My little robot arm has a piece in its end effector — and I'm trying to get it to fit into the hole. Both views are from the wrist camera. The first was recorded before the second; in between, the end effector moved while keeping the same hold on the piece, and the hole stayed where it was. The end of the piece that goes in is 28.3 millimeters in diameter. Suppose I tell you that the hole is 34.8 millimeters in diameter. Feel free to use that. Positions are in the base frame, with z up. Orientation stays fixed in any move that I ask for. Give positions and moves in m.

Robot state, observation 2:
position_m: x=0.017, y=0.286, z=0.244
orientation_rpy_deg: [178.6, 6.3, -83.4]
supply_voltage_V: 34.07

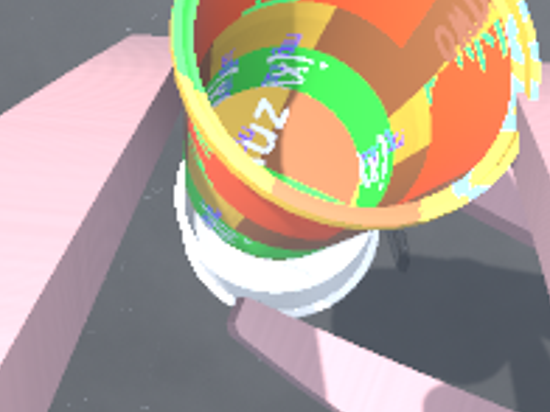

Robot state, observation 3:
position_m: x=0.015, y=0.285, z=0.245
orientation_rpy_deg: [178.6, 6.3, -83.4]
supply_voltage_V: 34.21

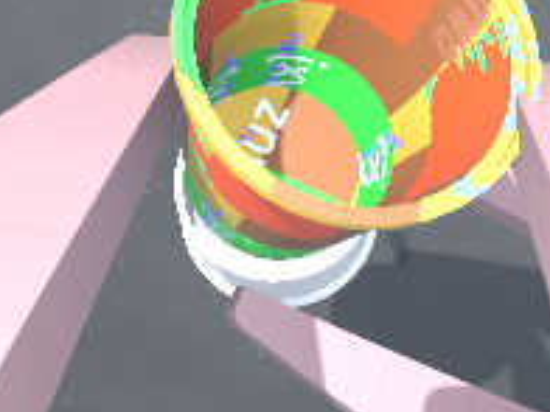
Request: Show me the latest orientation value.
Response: [178.6, 6.3, -83.4]
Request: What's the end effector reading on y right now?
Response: 0.285
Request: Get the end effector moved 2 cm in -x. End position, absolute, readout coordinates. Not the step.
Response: x=-0.005, y=0.285, z=0.245
